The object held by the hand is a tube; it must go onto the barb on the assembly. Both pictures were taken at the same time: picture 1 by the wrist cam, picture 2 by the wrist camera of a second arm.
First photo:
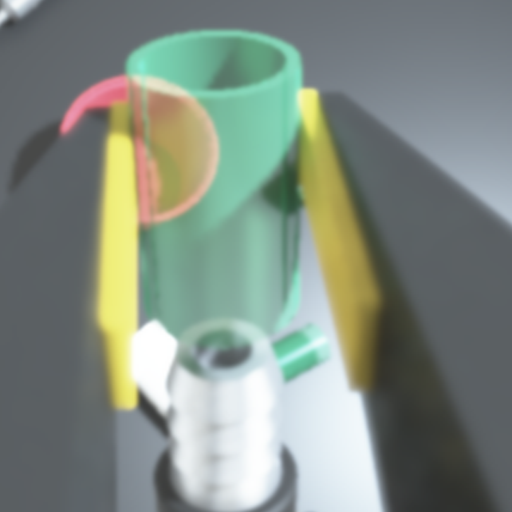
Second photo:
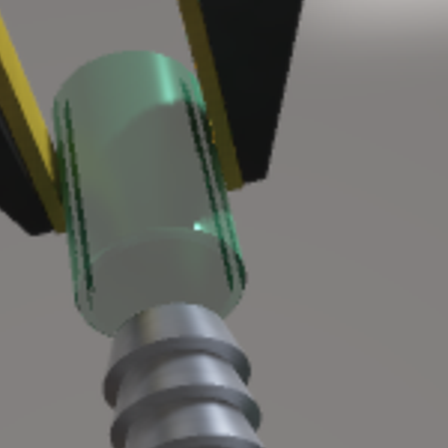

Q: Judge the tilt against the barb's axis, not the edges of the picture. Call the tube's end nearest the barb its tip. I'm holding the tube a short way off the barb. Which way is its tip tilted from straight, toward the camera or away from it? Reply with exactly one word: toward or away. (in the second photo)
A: toward
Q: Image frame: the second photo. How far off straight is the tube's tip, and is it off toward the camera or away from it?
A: 3.7°, toward the camera
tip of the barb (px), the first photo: (222, 349)
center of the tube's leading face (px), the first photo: (221, 302)
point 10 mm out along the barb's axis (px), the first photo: (220, 279)
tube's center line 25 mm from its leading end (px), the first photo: (214, 93)
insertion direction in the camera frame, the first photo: [0.06, 0.88, 0.47]
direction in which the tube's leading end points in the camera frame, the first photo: [0.05, 0.91, 0.41]
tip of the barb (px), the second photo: (169, 339)
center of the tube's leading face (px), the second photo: (160, 290)
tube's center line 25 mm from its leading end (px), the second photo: (131, 128)
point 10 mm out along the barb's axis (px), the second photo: (154, 260)
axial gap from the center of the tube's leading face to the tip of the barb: 6.5 mm
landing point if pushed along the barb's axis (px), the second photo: (170, 342)
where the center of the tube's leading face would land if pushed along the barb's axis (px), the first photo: (222, 346)
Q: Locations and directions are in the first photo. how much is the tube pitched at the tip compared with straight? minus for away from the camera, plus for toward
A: +3.7°
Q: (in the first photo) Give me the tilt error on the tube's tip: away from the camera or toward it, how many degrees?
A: Toward the camera, 3.7°
